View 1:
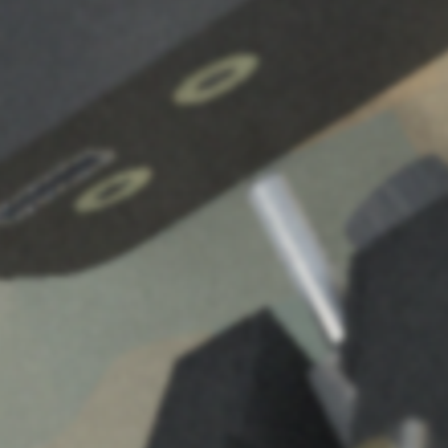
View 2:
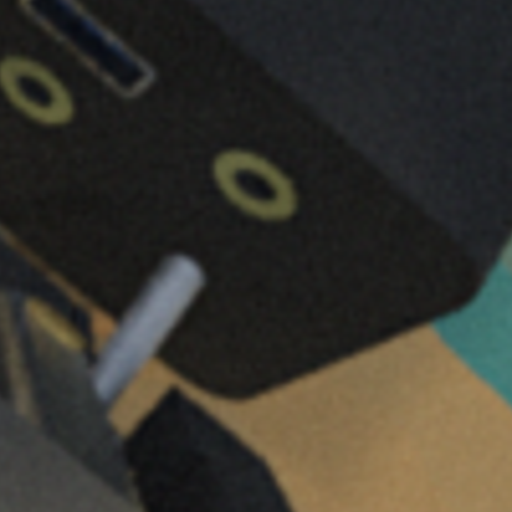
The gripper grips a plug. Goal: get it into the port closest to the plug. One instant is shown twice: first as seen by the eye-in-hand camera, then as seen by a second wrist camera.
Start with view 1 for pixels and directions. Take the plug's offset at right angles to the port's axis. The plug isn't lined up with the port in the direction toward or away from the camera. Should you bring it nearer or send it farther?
Nearer
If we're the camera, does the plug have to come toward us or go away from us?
toward us
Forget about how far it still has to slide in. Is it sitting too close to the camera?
No
